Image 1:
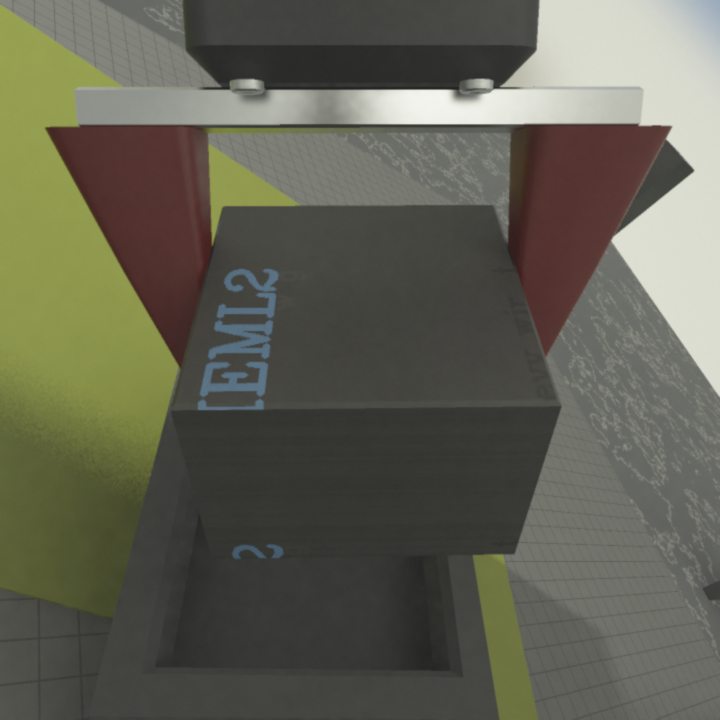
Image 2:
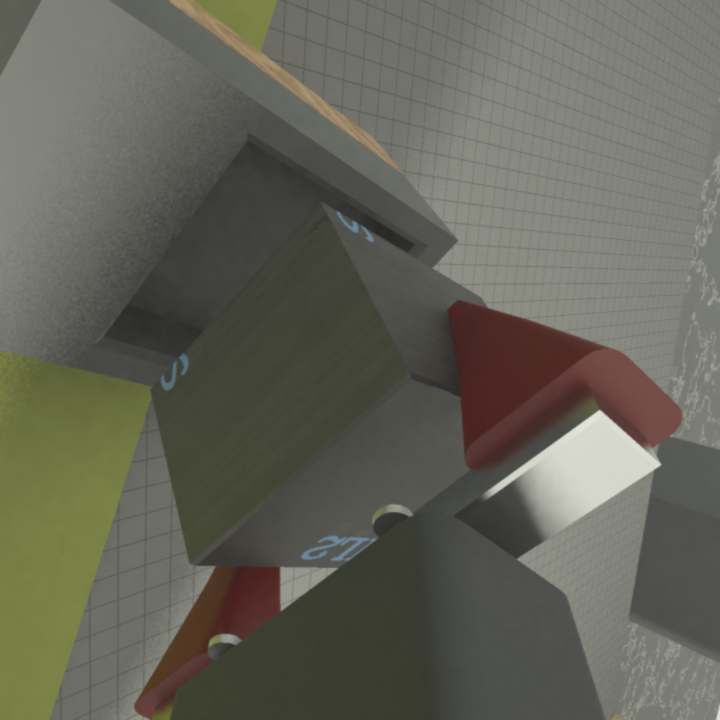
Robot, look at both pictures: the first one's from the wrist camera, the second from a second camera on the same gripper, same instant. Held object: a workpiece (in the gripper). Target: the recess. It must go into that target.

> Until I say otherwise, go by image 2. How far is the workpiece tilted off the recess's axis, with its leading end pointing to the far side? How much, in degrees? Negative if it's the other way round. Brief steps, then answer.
Leading end at [324, 338]
30 mm back along its center line: [376, 455]
If it were straight, that would be at [384, 447]
The difference has a component of 3.0 px to the far side
At about 2.6 px/mm, that's 3.0 / 2.6 = 1.2 mm
Its tail end leans asin(1.2 / 30) = 2° that way, so its leading end points to the near side
So: -2
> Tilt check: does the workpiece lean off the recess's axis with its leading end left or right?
Right
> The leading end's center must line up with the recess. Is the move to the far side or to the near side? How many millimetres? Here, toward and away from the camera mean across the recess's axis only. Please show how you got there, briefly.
Image 2: leading end at [324, 338], recess at [271, 292]
Image 1: leading end at [360, 441], recess at [310, 534]
Let g be the gap along the axis, d the offset away from image 2's camera, and s the offset to the right in image 2
s ≈ 5.8 mm
In image 2 it looks 13.6 mm out along the axis: 0.7 g + 0.71 d - 0.02 s = 13.6
In image 1 it looks 18.5 mm out along the axis: 0.53 g - 0.74 d - 0.41 s = 18.5
Solving: g = 27.9 mm, d = -8.2 mm
So: 8.2 mm to the far side
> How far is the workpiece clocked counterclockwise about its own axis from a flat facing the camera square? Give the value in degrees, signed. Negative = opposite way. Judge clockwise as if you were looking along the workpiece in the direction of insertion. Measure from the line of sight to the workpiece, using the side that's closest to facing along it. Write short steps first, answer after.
Across its leading end, its midline runs from [251, 409] to [409, 256]
Square to the camera, that would run from [214, 387] to [433, 290]
So it's rolled about 31° counterclockwise
So: 31
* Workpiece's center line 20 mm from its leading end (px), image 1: [361, 370]
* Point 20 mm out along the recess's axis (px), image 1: [313, 480]
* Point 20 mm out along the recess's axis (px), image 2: [300, 347]
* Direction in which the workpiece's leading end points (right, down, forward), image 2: [-0.35, -0.75, 0.56]
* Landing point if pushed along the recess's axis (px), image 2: [281, 259]
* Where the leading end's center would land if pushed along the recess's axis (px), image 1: [350, 519]
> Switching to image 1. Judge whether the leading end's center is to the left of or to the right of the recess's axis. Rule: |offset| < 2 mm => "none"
Right
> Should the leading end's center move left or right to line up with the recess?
Left
